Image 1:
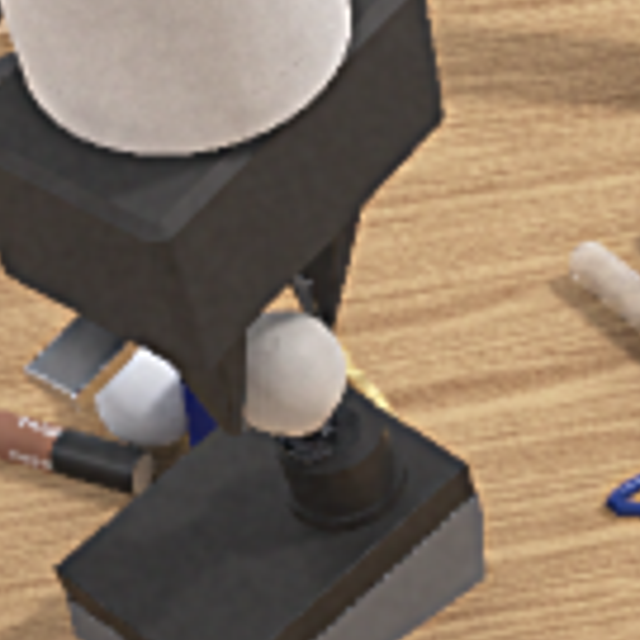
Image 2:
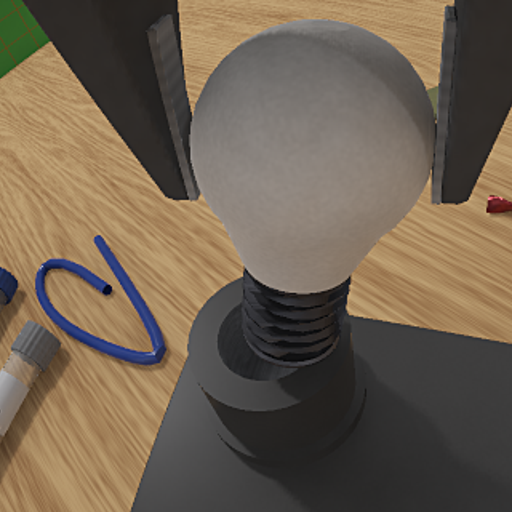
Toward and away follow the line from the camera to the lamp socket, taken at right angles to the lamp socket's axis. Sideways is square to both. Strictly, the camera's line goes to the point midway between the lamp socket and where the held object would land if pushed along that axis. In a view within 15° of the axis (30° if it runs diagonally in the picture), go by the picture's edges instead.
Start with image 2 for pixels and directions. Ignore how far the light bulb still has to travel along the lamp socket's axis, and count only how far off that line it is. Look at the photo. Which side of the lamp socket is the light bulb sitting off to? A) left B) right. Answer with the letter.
B

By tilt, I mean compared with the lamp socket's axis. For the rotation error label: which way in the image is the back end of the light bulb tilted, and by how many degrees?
Right, 13°

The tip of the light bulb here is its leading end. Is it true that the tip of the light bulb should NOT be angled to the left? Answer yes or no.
yes

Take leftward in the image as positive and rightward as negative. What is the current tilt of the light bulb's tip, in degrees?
13°

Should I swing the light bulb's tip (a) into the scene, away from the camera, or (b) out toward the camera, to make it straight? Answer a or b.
a

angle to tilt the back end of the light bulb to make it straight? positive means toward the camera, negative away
+7°

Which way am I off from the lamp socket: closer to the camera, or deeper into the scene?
Closer to the camera.

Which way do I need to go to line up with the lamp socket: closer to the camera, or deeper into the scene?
Deeper into the scene.
